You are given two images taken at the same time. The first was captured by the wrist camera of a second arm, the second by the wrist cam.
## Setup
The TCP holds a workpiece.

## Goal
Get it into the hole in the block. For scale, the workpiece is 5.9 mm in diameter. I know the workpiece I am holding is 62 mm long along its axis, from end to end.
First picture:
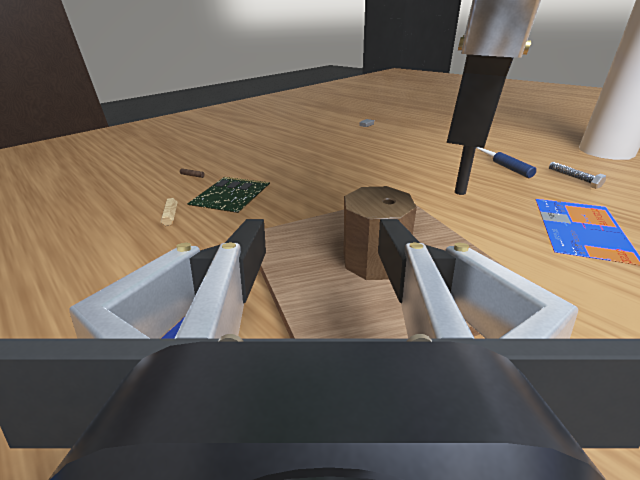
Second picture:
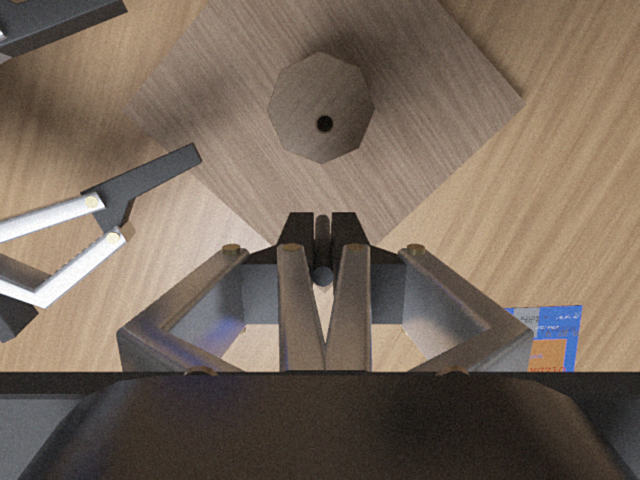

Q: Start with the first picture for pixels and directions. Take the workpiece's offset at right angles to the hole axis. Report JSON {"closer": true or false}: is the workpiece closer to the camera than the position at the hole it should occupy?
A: {"closer": true}
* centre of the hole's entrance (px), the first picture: [388, 201]
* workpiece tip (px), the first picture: [460, 192]
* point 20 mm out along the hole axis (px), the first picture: [391, 169]
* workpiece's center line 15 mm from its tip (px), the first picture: [465, 165]
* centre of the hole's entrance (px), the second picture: [324, 123]
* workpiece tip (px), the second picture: [322, 221]
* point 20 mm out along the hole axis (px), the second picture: [324, 126]
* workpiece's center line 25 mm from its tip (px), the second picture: [322, 238]
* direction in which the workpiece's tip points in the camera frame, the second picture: [0.01, -0.29, 0.96]
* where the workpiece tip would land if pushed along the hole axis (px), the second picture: [322, 214]
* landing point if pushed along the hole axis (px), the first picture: [455, 212]
